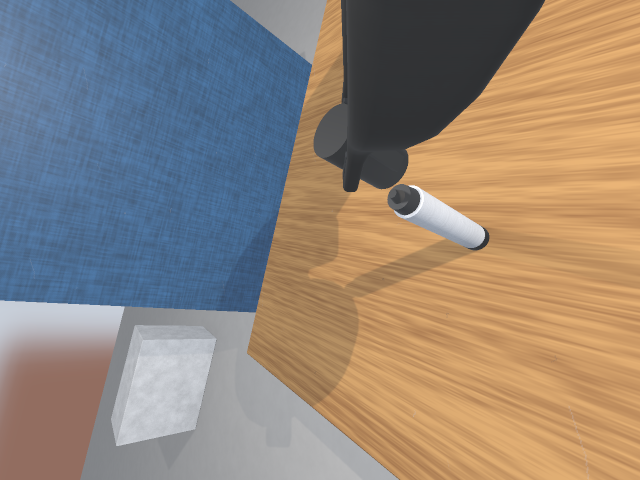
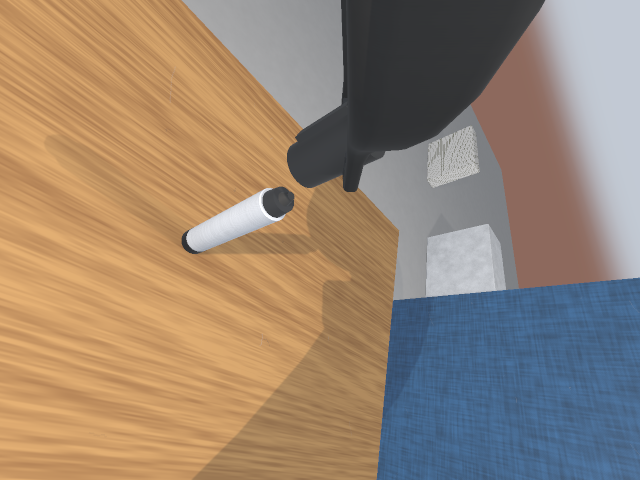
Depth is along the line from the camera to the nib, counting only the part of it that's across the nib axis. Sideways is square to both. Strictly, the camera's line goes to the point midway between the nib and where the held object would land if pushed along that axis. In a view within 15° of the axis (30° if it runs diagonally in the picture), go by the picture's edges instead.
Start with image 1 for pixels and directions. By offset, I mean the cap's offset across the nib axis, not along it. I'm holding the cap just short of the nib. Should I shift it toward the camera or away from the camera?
I should shift it away from the camera.
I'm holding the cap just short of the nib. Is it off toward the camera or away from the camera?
It's off toward the camera.
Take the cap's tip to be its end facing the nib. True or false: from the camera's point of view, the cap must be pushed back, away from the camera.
True
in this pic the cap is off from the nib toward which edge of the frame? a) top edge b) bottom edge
a
